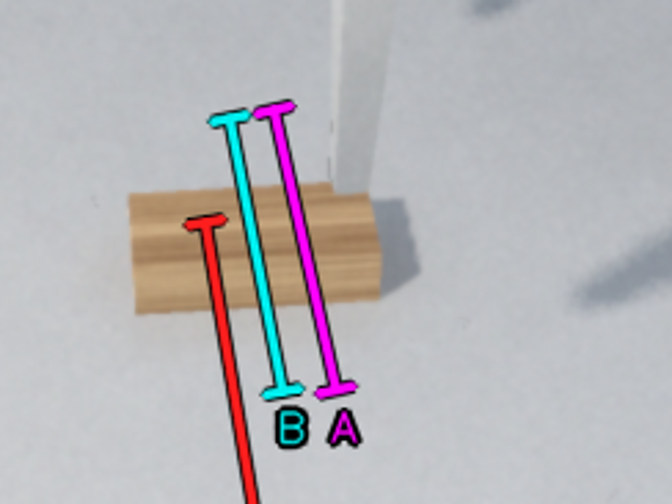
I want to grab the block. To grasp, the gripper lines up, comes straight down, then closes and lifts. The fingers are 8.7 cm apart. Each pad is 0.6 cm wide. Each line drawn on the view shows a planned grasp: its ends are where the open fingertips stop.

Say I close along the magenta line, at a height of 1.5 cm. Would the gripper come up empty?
Yes.
